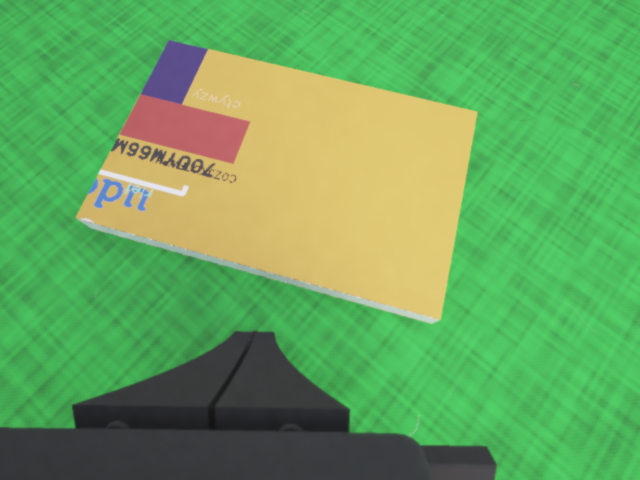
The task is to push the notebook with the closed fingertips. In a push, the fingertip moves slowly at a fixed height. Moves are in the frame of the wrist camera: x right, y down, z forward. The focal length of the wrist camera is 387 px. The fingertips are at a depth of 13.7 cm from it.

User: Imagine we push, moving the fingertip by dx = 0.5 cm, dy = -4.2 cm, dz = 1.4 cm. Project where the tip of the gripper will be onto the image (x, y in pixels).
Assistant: (274, 220)

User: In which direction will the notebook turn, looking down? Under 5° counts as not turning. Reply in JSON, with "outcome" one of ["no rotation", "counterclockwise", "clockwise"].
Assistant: {"outcome": "no rotation"}

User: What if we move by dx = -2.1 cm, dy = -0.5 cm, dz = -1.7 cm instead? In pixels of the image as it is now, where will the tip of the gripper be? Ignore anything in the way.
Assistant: (178, 336)
